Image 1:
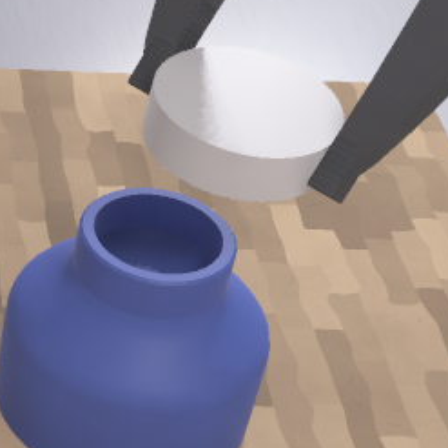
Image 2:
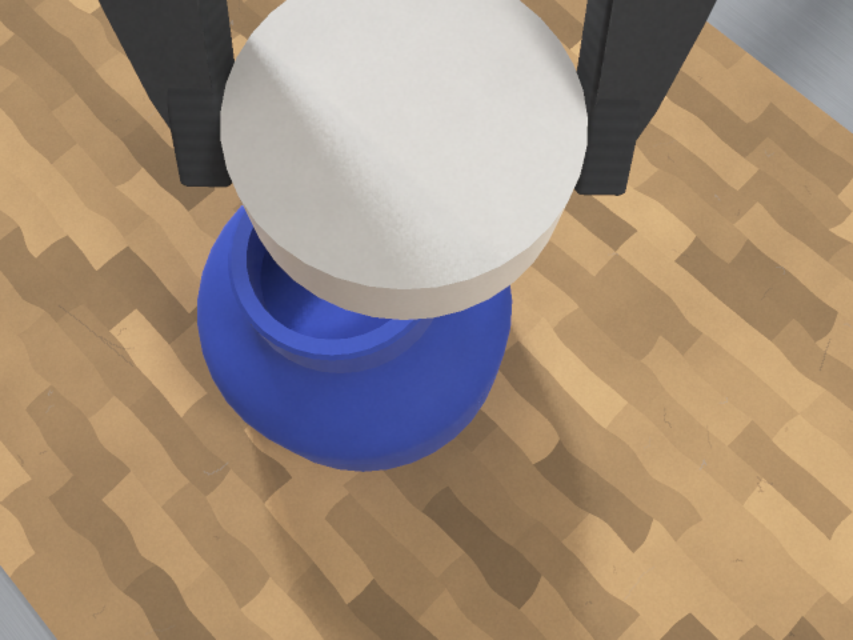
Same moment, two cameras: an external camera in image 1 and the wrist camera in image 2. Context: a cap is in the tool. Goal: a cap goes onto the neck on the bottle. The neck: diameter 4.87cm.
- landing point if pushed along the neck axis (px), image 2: [414, 258]
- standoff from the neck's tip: 43 mm
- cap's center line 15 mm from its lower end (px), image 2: [405, 116]
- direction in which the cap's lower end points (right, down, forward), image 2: [-0.03, 0.28, 0.96]
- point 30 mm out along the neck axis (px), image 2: [313, 193]
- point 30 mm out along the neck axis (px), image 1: [177, 153]
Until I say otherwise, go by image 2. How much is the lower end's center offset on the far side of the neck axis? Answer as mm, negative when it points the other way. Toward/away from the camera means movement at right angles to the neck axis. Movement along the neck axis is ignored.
-6
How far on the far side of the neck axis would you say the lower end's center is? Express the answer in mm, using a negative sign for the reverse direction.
-6
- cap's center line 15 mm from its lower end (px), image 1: [247, 100]
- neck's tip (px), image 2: [335, 252]
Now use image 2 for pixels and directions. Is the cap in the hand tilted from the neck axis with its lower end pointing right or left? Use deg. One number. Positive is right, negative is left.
-3
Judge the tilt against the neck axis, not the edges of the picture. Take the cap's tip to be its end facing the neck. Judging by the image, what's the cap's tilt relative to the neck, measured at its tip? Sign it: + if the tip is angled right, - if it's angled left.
-3°
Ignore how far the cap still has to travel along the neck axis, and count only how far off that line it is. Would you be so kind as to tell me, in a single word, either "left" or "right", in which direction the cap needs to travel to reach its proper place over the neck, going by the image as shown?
left
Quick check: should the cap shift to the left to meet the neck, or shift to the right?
It should shift to the left.
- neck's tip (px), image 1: [158, 233]
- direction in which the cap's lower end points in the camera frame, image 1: [-0.08, 0.74, 0.67]
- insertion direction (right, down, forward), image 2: [0.02, 0.28, 0.96]
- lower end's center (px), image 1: [234, 143]
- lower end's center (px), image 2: [405, 165]
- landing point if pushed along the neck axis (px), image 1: [203, 261]
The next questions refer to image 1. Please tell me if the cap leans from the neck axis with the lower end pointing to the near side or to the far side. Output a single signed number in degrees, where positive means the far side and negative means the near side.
+1
